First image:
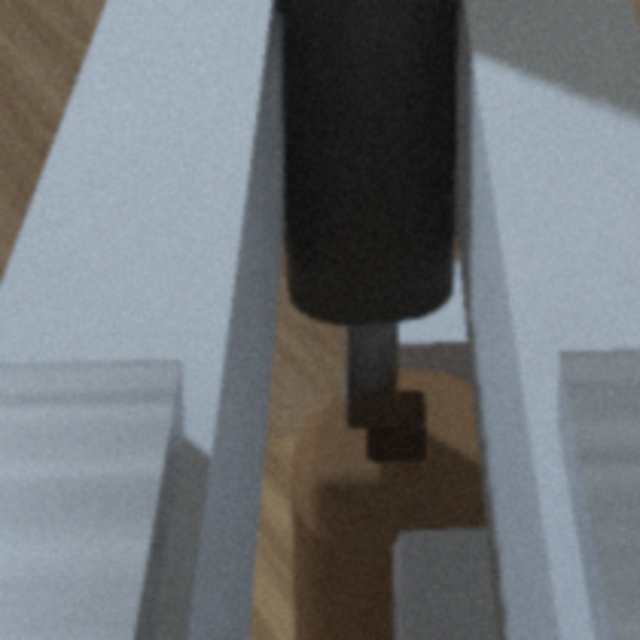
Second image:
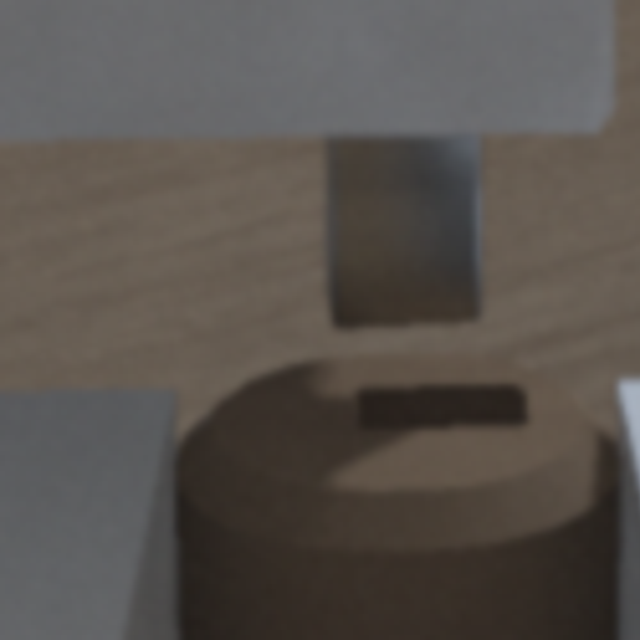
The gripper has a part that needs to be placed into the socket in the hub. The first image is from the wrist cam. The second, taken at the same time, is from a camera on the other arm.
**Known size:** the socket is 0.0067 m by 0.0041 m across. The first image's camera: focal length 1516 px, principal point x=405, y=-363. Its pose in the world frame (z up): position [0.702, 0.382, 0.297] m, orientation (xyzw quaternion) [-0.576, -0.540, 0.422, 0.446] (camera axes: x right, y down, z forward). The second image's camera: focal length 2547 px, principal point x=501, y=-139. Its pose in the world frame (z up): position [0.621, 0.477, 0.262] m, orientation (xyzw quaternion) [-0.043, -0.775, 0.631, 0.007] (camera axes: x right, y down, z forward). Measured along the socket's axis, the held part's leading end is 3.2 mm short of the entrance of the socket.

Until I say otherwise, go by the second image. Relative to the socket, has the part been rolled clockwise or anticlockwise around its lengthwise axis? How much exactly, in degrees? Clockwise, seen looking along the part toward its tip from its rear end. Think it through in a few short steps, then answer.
Across its tip, its midline runs from x=328, y=314 to x=478, y=307
Matched to the socket, that would run from x=328, y=312 to x=479, y=309
So it's rolled about 5° anticlockwise
Answer: Anticlockwise, 5 degrees

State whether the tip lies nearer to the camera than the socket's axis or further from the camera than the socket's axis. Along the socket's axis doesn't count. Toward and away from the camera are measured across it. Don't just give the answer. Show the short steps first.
The second image: tip at x=403, y=311, socket at x=440, y=406
The first image: tip at x=368, y=397, socket at x=396, y=424
Let g be the gap along the axis, d the offset away from the second image's camera, and s the offset to the right in the second image
s ≈ -1.4 mm
In the second image it looks 3.6 mm out along the axis: 0.91 g + 0.41 d = 3.6
In the first image it looks -1.8 mm across the axis (right is positive): -1.0 d - 0.01 s = -1.8
Solving: g = 3.1 mm, d = 1.8 mm
Answer: Further
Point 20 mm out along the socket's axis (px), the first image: x=394, y=148
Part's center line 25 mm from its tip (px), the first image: x=368, y=39
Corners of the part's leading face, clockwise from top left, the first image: x=339, y=369, x=388, y=365, x=398, y=428, x=347, y=432
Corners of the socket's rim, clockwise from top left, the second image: x=354, y=386, x=524, y=383, x=530, y=427, x=352, y=430
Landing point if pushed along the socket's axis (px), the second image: x=404, y=387
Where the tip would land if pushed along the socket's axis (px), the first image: x=368, y=440
